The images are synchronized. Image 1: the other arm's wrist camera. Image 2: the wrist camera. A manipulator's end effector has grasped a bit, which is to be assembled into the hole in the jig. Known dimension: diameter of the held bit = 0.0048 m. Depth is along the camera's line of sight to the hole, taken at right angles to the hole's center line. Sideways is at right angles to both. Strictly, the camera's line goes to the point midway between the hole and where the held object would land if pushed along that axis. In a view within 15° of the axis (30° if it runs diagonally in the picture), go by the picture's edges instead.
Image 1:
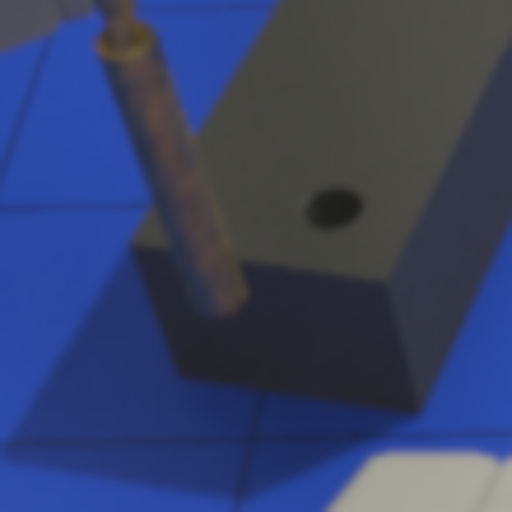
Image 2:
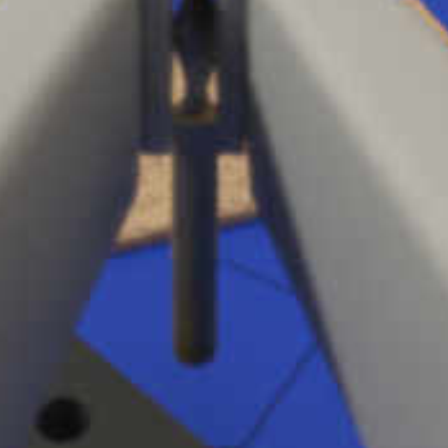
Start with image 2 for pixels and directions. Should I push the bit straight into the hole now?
No. Tilt the bit's top 2° towards the camera, pivoting on its lower end. Move the bit 14.1 mm left and 5.8 mm towards the camera. Then slide it straight in.
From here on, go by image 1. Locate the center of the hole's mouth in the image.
[332, 207]
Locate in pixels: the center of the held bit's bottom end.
[219, 300]
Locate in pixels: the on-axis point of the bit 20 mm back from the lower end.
[161, 137]
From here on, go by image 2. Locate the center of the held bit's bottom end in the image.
[195, 353]
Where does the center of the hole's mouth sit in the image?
[64, 418]
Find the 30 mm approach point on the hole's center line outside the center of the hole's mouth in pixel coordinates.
[45, 184]
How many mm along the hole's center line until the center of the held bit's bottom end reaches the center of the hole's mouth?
1.4 mm
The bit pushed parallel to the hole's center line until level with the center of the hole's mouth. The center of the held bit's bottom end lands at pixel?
[195, 362]
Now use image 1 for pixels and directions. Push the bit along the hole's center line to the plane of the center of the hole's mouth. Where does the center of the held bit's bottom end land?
[223, 311]
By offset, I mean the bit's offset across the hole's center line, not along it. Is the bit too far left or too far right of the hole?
left
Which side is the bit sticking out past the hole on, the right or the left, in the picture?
left
